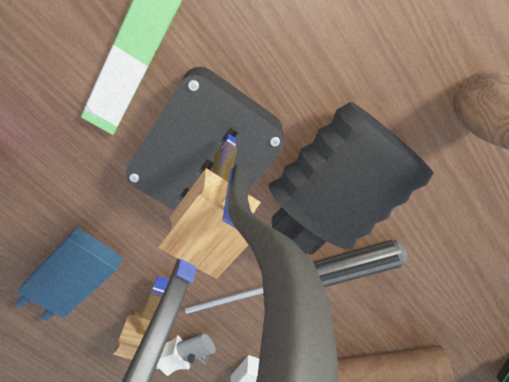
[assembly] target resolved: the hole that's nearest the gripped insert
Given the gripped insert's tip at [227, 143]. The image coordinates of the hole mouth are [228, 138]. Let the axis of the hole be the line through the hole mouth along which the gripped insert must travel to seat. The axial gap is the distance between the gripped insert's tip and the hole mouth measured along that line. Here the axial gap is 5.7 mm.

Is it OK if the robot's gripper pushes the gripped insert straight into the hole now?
Yes. It's lined up and straight, so guide it straight in.
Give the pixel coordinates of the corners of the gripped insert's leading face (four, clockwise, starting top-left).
[228, 134], [235, 138], [225, 152], [218, 147]
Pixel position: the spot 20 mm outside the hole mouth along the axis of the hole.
[224, 157]
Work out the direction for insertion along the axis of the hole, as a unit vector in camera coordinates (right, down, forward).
[0.02, -0.53, 0.85]
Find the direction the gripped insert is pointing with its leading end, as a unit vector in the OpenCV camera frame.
[0.02, -0.53, 0.85]
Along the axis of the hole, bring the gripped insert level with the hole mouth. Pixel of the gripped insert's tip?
[228, 138]
